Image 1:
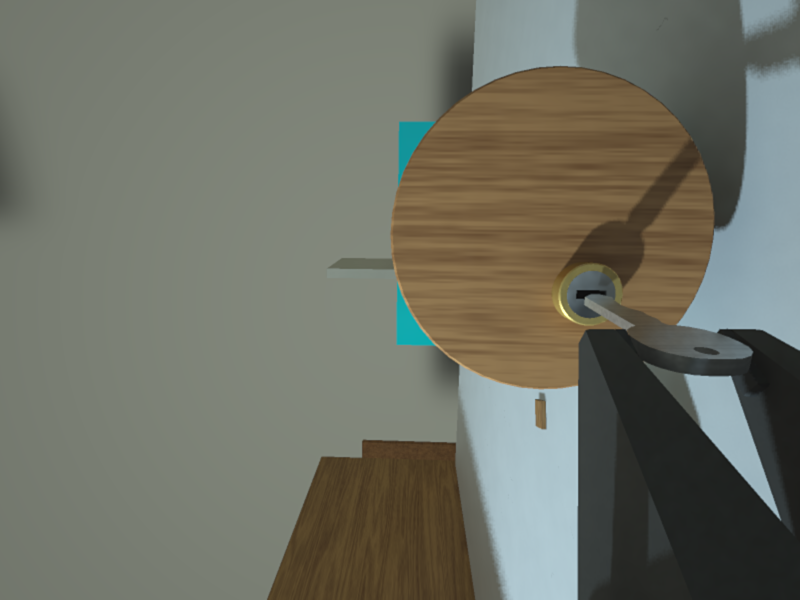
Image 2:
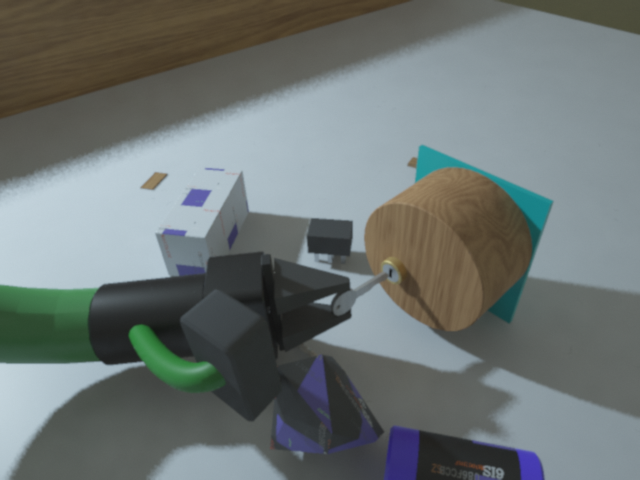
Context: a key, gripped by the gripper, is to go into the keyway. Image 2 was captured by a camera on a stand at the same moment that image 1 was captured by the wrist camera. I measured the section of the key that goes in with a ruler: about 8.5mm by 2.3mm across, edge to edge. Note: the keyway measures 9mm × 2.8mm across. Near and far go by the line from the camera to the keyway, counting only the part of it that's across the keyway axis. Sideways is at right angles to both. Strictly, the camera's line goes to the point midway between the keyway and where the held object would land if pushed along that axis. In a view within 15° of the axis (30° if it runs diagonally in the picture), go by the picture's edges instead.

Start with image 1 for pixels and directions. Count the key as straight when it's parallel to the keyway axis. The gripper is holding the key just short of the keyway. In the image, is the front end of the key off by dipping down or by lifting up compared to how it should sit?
up
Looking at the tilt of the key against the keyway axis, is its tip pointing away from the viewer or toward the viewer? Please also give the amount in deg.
Toward, 3.6°
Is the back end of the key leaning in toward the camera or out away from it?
away
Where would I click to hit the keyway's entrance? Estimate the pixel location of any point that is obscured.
[591, 294]
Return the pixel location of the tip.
[594, 298]
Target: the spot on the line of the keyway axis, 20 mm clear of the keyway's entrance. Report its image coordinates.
[624, 304]
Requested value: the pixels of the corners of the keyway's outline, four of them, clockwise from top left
[576, 289], [606, 290], [605, 299], [575, 299]
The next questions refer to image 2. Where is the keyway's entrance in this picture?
[390, 273]
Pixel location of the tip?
[387, 274]
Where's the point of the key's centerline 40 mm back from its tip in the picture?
[343, 301]
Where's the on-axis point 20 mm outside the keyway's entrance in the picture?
[371, 287]
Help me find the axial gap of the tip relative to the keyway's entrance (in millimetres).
2.6 mm
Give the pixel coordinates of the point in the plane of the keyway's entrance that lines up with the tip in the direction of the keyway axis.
[389, 272]
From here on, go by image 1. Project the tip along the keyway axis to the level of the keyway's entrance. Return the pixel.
[591, 297]
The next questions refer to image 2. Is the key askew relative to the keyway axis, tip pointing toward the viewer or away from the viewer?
Toward
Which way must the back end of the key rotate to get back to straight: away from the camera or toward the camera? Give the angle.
Toward the camera, 5.2°
